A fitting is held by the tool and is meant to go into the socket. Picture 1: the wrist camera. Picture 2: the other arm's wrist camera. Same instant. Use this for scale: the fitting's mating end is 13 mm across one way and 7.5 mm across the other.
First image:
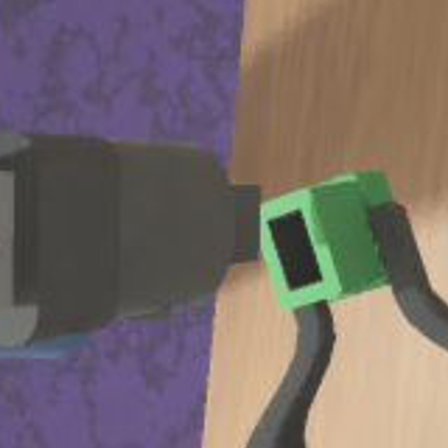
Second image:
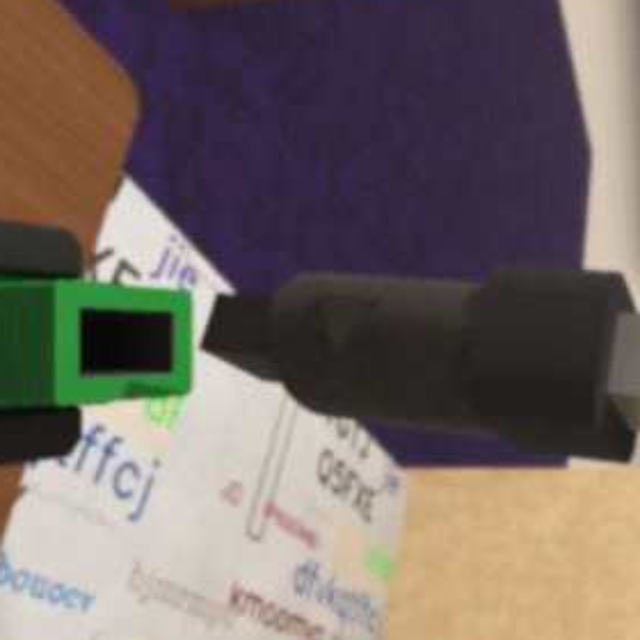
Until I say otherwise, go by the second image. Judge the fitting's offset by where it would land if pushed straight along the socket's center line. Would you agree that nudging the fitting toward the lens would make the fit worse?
No

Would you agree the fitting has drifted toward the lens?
No

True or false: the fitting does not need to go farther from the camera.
True

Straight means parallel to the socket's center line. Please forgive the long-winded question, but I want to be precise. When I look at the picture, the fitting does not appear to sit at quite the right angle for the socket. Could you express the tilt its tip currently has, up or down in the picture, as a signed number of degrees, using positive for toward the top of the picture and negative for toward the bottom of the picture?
+5°

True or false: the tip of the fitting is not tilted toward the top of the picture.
False

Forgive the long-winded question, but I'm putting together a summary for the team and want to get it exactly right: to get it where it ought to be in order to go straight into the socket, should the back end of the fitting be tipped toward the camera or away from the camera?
Toward

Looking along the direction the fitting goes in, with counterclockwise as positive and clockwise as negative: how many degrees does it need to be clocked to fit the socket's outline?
20°
